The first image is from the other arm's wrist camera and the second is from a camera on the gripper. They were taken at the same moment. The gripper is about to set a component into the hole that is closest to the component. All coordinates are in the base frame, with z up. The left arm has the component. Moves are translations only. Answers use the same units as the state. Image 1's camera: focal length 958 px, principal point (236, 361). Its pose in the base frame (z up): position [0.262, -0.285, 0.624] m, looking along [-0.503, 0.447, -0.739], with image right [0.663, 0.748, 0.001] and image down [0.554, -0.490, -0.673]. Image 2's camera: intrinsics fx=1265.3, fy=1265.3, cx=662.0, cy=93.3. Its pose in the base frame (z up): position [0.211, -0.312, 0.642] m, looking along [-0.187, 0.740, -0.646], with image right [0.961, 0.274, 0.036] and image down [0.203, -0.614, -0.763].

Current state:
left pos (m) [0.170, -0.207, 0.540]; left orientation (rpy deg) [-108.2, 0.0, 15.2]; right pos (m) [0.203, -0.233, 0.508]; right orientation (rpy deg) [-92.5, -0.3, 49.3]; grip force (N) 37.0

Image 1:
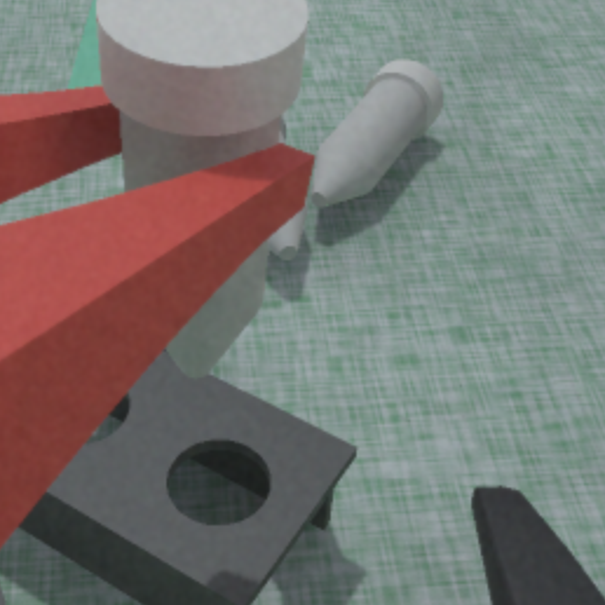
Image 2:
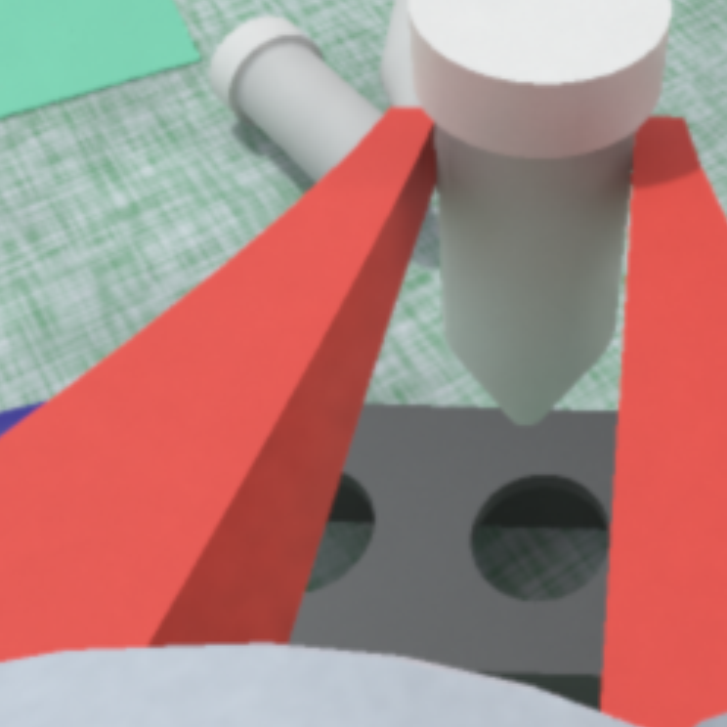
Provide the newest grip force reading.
37.0 N
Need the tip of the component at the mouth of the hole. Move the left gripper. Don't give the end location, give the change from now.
[-0.001, 0.006, -0.044]
